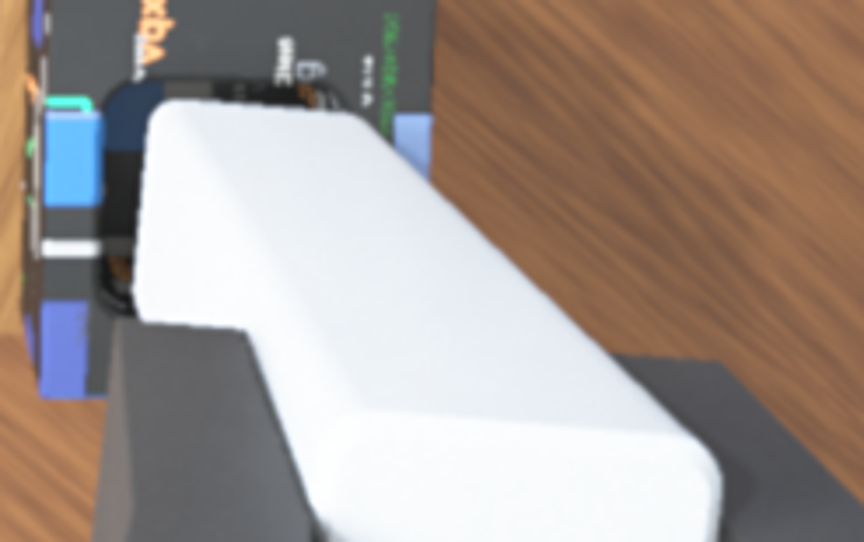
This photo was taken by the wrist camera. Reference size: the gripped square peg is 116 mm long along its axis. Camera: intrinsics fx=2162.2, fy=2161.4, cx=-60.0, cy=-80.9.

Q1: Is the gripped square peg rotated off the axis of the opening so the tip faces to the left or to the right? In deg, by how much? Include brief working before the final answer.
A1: Tip at (252, 214)
50 mm back along its center line: (326, 335)
If it were straight, that would be at (345, 347)
The difference has a component of 18.9 px to the left
At about 10.52 px/mm, that's 18.9 / 10.52 = 1.8 mm
Its back end leans asin(1.8 / 50) = 2° that way, so its tip points to the right
=> 2° right
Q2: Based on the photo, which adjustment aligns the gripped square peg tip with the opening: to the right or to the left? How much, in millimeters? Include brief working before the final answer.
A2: Tip at (252, 214), opening at (223, 204)
Gap along the axis ≈ 6.5 mm
Pushed straight in, it lands at (242, 201)
Its miss has a component of 19.6 px to the right
Scale that way ≈ 8.26 px/mm
Offset = 19.6 / 8.26 = 2.4 mm
=> 2.4 mm left
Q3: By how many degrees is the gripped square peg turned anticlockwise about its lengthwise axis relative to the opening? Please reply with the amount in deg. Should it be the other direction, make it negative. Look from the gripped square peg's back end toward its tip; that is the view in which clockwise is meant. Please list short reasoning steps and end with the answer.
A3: Across its tip, its midline runs from (151, 206) to (352, 223)
Matched to the opening, that would run from (151, 213) to (352, 216)
So it's rolled about 4° clockwise
=> -4
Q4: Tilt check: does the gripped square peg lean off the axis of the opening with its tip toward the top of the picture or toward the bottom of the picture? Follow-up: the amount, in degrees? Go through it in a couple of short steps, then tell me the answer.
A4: Tip at (252, 214)
50 mm back along its center line: (326, 335)
If it were straight, that would be at (345, 347)
The difference has a component of 11.8 px toward the top of the picture
At about 10.28 px/mm, that's 11.8 / 10.28 = 1.1 mm
Its back end leans asin(1.1 / 50) = 1° that way, so its tip points toward the bottom of the picture
=> 1° down
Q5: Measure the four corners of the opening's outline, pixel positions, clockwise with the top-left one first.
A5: (104, 82), (348, 85), (339, 323), (98, 321)
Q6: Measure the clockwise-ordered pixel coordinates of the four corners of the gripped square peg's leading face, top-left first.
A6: (161, 107), (362, 124), (342, 321), (142, 304)
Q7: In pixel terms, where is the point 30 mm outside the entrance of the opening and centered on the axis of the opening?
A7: (268, 272)
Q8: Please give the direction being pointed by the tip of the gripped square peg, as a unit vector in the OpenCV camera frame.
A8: [0.00, -0.09, 1.00]
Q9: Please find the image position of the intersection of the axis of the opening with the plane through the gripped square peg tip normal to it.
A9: (232, 217)
